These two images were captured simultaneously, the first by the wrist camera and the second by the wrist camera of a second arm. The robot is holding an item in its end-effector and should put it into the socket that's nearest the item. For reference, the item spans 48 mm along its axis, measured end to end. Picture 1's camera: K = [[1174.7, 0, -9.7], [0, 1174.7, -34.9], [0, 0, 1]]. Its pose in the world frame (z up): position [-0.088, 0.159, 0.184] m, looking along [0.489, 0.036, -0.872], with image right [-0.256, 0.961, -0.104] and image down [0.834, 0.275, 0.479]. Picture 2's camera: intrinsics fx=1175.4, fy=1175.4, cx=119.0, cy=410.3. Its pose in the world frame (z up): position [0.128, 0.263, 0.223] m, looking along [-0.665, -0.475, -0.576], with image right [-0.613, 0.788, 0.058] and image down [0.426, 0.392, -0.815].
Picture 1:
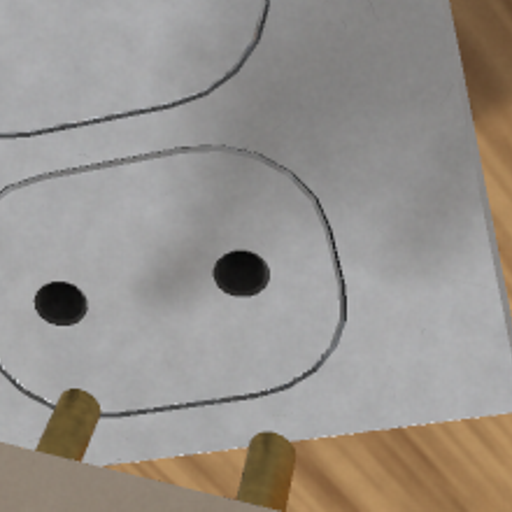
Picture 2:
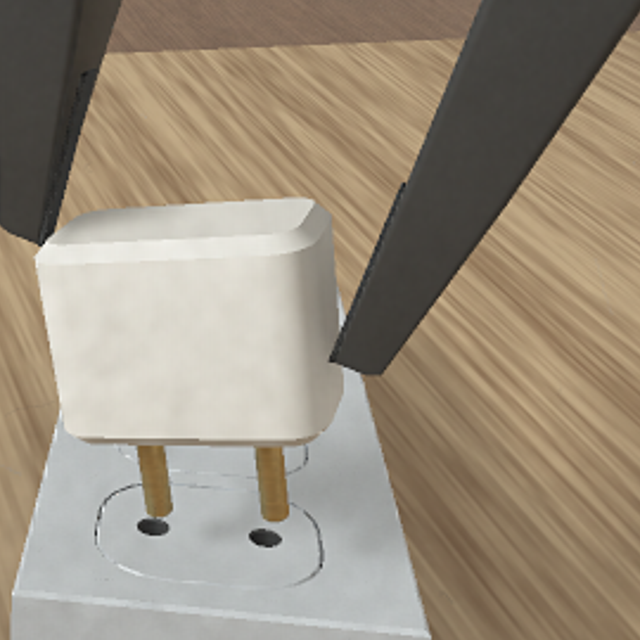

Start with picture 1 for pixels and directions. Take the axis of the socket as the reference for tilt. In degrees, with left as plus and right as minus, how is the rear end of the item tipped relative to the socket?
+12.7°

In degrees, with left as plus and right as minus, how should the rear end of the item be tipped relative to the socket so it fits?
-12.7°

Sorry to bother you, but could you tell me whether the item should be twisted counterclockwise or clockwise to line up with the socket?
Counterclockwise

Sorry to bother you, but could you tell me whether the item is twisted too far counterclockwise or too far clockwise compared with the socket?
Clockwise

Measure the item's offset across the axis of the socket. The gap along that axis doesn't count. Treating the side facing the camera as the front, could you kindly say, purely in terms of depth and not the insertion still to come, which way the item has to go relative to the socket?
Toward the front

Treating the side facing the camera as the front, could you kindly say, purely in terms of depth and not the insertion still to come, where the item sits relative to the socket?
Behind it

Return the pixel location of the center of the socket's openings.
(149, 289)

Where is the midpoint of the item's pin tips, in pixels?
(174, 424)

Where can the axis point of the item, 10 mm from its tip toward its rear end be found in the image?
(149, 500)

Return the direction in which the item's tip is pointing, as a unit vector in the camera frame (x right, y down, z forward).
[0.36, -0.35, 0.87]

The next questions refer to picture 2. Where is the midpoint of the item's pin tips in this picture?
(217, 515)

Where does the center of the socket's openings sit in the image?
(209, 532)

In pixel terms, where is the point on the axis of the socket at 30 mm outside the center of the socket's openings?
(228, 372)

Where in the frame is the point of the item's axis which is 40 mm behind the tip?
(186, 274)

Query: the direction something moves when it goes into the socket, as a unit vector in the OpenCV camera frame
[-0.07, 0.89, 0.45]

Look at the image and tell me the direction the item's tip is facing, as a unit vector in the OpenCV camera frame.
[0.14, 0.91, 0.39]

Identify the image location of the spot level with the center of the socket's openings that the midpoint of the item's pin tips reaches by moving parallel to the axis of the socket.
(210, 563)

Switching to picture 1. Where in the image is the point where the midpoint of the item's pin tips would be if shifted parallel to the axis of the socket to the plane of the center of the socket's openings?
(174, 361)

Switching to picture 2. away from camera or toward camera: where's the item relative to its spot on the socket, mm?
toward camera, 9.2 mm

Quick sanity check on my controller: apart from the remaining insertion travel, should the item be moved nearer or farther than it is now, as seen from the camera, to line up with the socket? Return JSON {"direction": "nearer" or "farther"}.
{"direction": "farther"}
